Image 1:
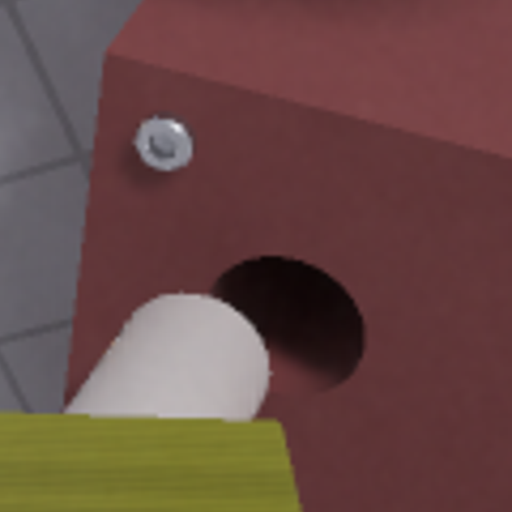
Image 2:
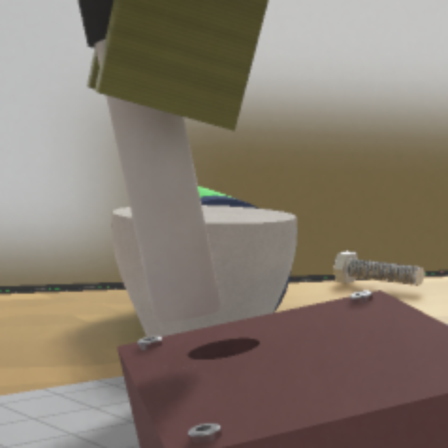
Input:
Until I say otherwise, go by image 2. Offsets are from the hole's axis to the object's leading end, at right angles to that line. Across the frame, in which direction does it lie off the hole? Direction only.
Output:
left
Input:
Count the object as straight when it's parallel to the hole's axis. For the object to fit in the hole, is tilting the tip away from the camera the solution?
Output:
Yes
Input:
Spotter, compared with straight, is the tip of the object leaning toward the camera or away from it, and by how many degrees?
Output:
Toward the camera, 6°
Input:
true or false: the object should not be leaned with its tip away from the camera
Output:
false
